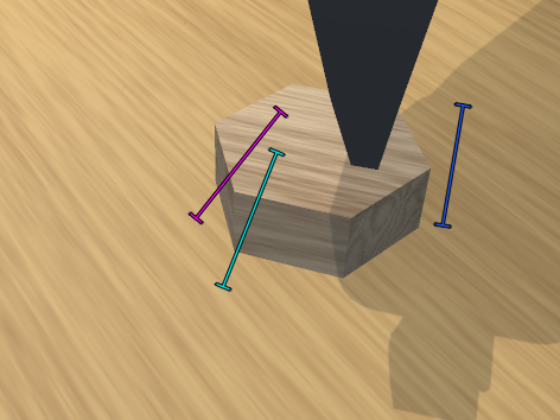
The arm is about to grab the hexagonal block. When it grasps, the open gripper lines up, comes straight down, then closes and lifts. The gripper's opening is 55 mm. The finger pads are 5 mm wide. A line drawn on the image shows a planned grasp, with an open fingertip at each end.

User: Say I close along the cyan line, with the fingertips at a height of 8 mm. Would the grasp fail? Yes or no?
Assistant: Yes
